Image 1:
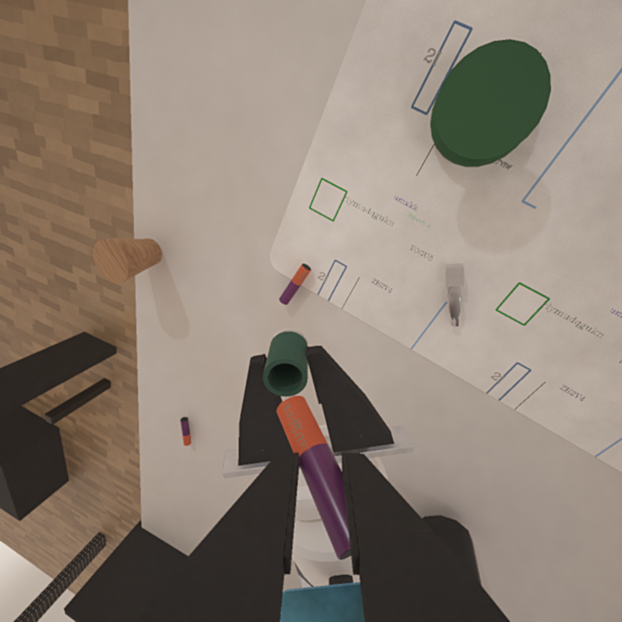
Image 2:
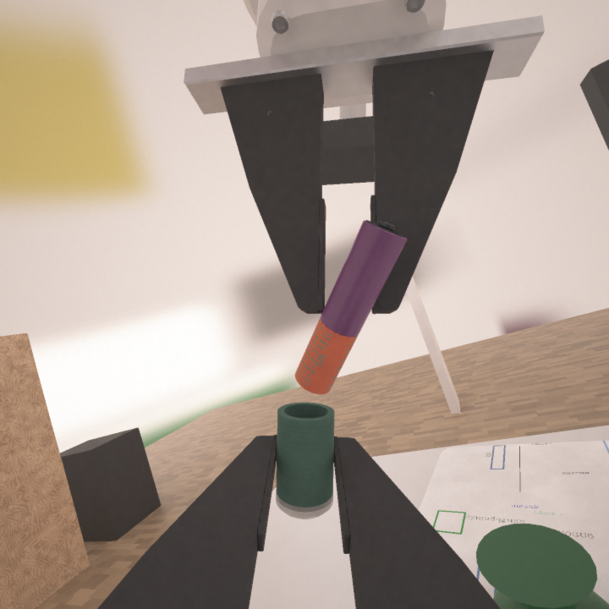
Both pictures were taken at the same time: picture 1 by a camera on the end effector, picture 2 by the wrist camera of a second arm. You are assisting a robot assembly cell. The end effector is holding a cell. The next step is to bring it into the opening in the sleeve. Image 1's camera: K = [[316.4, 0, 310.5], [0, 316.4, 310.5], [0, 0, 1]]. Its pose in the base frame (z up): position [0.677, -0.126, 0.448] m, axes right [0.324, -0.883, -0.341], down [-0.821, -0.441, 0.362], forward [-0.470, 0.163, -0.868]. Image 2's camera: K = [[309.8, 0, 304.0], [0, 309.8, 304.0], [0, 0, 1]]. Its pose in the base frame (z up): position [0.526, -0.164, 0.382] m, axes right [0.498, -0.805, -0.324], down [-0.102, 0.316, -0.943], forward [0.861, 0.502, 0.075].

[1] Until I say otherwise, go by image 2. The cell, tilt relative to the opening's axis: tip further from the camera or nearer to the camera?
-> further
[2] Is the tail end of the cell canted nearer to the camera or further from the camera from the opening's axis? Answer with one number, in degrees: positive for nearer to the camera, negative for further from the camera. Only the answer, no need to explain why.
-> 23
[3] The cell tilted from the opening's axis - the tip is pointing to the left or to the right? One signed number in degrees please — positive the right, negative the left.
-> -21
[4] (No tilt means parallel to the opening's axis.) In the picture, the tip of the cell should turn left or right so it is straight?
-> right
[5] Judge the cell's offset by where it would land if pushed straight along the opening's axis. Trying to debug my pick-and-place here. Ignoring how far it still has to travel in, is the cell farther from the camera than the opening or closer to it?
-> Closer
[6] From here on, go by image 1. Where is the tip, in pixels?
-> x=290, y=405
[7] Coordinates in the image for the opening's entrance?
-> x=285, y=378
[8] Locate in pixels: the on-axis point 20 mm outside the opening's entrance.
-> x=280, y=416
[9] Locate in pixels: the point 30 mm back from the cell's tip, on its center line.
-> x=331, y=492
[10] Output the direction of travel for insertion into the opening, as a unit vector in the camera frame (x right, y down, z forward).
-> [-0.01, -0.38, 0.93]
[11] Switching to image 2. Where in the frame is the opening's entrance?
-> x=306, y=410
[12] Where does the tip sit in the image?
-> x=312, y=381
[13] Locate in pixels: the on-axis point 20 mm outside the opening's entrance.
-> x=307, y=340
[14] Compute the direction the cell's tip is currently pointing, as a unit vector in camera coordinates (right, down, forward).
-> [-0.36, 0.86, 0.36]
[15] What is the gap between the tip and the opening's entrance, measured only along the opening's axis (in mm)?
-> 9.4 mm
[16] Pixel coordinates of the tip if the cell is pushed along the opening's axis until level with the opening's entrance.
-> x=311, y=416
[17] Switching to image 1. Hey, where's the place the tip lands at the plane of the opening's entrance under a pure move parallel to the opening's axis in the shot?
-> x=292, y=388
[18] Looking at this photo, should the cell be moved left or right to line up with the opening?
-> It should be moved left.
